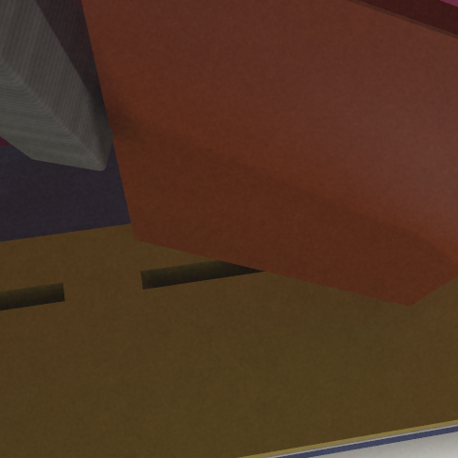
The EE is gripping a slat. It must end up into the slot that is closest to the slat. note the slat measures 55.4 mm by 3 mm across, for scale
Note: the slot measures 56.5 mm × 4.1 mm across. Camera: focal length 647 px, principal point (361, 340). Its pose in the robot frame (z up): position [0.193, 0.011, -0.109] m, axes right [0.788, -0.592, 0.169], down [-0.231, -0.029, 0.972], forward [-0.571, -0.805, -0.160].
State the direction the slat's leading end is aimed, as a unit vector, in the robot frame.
[-0.79, -0.62, -0.04]

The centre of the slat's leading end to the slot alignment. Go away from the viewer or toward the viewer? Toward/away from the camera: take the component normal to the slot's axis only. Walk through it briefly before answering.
Leading end at (280, 267), slot at (275, 260)
Gap along the axis ≈ 9.4 mm
Pushed straight in, it lands at (283, 280)
Its miss has a component of 20.9 px toward the viewer
Scale that way ≈ 4.53 px/mm
Offset = 20.9 / 4.53 = 4.6 mm
So: Away

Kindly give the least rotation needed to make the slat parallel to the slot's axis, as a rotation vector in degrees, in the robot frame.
[-2, 1, 12]

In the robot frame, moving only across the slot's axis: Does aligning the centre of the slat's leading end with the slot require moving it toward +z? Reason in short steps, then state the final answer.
Move to the right ≈ -0.6 mm, along [0.76, -0.65, -0.07]
Move away from the viewer ≈ 4.6 mm, along [-0.06, 0.05, -1.00]
z: -0.6 × -0.07 + 4.6 × -1.0 = -4.6 mm
So: No

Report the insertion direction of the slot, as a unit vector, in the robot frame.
[-0.65, -0.76, 0.00]

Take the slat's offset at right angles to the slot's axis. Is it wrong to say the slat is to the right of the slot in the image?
No

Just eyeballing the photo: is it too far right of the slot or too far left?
It's too far right.

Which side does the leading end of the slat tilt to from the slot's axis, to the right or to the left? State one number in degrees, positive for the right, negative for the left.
-11

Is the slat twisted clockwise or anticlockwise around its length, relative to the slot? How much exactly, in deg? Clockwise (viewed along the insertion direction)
20° clockwise

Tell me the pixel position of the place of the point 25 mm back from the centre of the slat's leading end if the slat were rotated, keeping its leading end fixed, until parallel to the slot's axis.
(270, 224)

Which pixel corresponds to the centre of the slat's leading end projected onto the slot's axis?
(272, 246)

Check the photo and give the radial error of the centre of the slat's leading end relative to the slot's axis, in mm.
4.7
